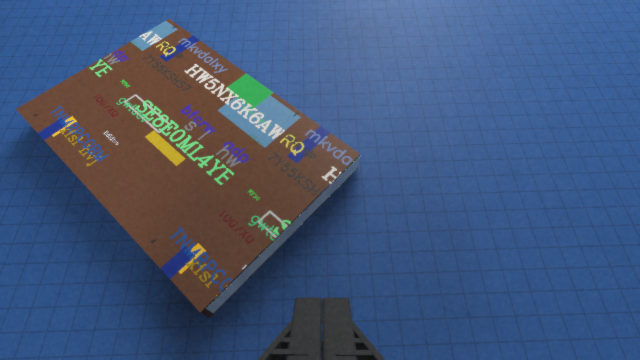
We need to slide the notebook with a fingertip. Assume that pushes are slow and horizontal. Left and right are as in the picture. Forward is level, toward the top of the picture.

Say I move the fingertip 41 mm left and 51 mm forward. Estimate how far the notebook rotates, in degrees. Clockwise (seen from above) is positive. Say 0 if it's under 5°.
0

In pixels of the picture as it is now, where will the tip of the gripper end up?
[225, 182]

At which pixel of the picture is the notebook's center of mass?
[185, 138]
